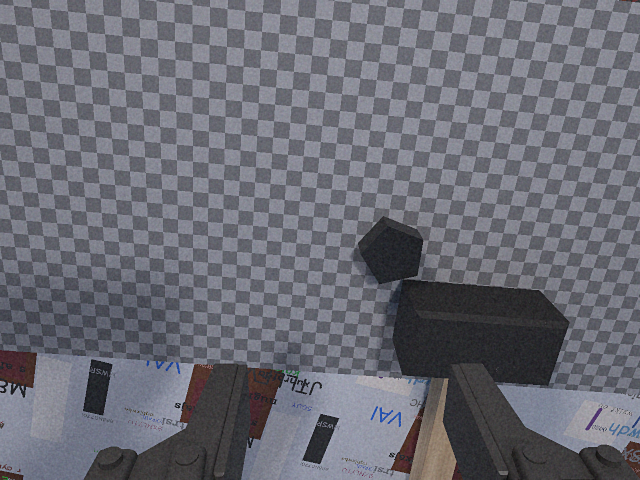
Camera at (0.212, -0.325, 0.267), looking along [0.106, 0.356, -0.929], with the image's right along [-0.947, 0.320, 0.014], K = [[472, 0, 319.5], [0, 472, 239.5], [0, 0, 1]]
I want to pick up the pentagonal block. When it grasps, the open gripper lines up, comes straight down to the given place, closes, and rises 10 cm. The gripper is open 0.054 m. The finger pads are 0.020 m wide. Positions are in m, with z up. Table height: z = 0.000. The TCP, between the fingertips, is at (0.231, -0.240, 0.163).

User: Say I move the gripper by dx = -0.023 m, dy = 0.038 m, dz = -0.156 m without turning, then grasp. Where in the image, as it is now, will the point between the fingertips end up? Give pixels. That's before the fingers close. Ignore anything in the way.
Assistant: (384, 257)

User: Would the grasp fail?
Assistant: No.
